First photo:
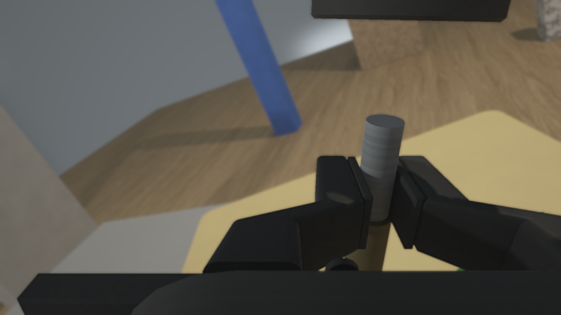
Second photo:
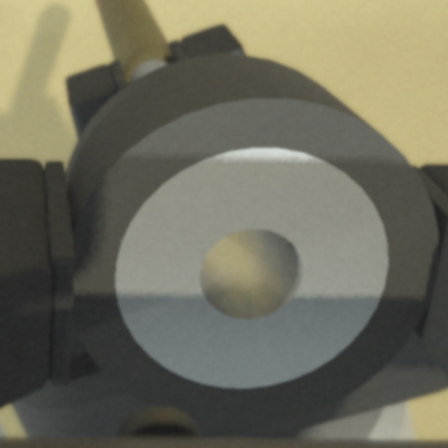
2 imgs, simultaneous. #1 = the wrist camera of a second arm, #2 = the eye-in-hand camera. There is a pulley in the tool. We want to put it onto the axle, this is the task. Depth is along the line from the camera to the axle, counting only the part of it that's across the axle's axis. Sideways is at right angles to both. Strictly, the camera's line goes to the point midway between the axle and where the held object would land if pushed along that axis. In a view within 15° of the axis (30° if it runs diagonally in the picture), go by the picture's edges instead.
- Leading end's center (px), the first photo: [400, 20]
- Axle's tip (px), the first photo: [385, 120]
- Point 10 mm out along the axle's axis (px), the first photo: [391, 80]
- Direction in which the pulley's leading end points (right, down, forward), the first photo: [-0.02, 0.92, 0.38]
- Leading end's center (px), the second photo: [213, 201]
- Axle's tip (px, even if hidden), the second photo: [180, 146]
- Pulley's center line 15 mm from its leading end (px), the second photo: [241, 256]
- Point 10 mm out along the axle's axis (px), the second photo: [192, 175]
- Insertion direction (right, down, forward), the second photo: [-0.01, -0.42, 0.91]
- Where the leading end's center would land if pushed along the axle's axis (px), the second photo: [181, 129]
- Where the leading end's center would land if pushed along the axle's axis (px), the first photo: [385, 116]
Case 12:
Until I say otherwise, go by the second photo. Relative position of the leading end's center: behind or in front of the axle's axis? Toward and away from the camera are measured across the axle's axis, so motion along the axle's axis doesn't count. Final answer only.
In front
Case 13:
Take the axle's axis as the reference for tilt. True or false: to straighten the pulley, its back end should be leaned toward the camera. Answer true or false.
false
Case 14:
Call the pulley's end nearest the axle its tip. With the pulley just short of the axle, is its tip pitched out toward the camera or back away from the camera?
Back away from the camera
